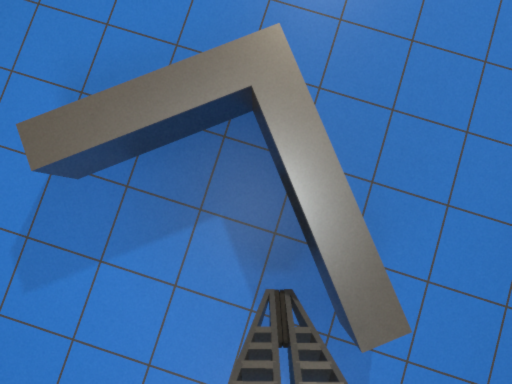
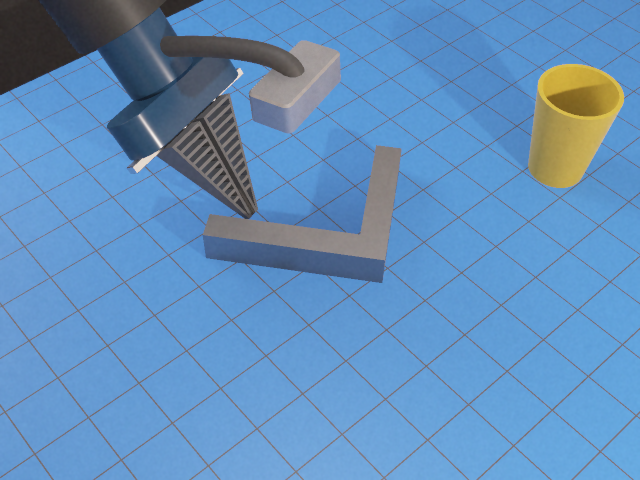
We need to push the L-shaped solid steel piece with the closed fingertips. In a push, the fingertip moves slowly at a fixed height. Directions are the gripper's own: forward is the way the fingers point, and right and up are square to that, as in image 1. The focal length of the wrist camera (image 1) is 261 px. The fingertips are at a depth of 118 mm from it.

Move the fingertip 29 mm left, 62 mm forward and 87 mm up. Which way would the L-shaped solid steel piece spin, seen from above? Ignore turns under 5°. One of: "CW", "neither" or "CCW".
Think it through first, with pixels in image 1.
The push goes from (278, 292) to (219, 64).
In image 1, it goes mostly up.
The center of mass is at (242, 155).
The push's line passes through the center of mass.
Pushing up, through the center of mass, slides it with almost no turn.
Answer: neither
